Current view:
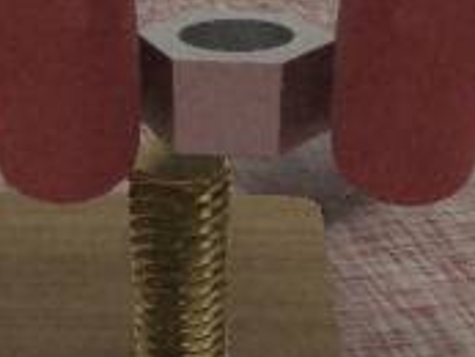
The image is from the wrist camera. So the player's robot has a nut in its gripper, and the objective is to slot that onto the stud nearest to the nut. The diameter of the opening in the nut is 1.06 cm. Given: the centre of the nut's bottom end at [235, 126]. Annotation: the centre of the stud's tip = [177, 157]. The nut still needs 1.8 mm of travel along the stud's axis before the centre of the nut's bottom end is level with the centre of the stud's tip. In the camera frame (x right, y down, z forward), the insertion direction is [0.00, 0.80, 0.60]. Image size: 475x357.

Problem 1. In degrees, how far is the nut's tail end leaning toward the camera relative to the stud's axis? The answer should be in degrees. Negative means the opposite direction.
0

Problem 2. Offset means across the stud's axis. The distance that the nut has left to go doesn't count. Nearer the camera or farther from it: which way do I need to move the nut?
Nearer the camera.

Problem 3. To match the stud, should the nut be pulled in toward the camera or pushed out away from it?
Pulled in

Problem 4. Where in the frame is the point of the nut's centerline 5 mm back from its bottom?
[235, 73]

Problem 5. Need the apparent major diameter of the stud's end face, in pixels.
102 px

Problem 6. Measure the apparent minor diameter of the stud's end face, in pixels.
39 px

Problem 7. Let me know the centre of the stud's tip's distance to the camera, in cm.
10.0 cm

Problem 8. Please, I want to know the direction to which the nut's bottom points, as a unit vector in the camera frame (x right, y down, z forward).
[0.00, 0.80, 0.60]

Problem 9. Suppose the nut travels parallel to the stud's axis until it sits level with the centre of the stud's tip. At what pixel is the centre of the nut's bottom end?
[235, 145]

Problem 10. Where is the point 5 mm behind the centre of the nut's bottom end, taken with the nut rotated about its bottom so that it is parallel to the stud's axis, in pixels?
[236, 73]
